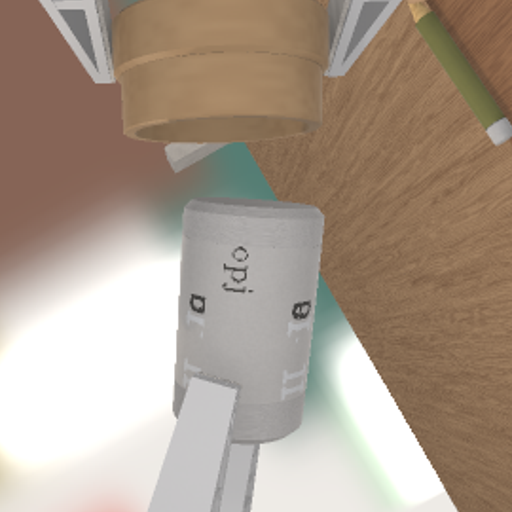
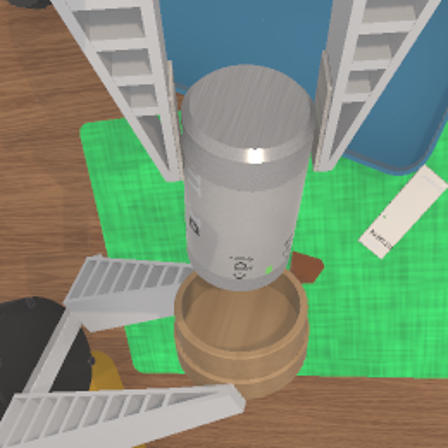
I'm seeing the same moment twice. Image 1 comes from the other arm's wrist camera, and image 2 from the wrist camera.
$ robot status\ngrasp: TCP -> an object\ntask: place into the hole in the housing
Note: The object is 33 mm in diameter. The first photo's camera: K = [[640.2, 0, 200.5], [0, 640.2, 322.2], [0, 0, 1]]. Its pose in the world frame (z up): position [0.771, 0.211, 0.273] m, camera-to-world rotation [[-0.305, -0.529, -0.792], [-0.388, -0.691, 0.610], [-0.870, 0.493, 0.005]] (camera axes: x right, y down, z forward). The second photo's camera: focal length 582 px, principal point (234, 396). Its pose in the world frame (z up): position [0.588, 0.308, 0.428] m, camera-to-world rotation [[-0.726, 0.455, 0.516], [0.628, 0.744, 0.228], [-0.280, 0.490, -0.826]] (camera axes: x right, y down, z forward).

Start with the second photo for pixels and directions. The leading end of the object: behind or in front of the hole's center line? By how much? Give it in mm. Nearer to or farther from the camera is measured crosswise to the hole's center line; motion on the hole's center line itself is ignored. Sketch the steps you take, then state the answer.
The second photo: leading end at (238, 252), hole at (240, 303)
The first photo: leading end at (254, 202), hole at (222, 131)
Let g be the gap along the axis, d the offset away from the second photo's camera, and s the offset to the right in the second photo
s ≈ -0.3 mm
In the second photo it looks 16.3 mm out along the axis: 0.65 g + 0.76 d = 16.3
In the first photo it looks 16.2 mm out along the axis: 0.99 g - 0.03 d + 0.13 s = 16.2
Solving: g = 16.6 mm, d = 7.2 mm
=> Behind, 7.2 mm

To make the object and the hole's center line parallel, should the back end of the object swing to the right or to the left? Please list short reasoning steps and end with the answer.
Leading end at (238, 252)
50 mm back along its center line: (248, 122)
If it were straight, that would be at (234, 107)
The difference has a component of 13.7 px to the right
At about 4.02 px/mm, that's 13.7 / 4.02 = 3.4 mm
Its back end leans asin(3.4 / 50) = 4° that way, so its leading end points to the left
=> Left

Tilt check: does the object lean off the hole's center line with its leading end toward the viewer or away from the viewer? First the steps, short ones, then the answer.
If it were straight, the object would be seen about 45° from end-on
It's seen about 39° from end-on
Its back end leans 45 - 39 = 6° toward the viewer, so its leading end points away from the viewer
=> Away
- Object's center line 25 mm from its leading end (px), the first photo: (245, 306)
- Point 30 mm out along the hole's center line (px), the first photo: (225, 260)
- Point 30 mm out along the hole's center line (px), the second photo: (238, 237)
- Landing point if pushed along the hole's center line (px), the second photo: (239, 287)
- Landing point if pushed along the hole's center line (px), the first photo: (253, 129)
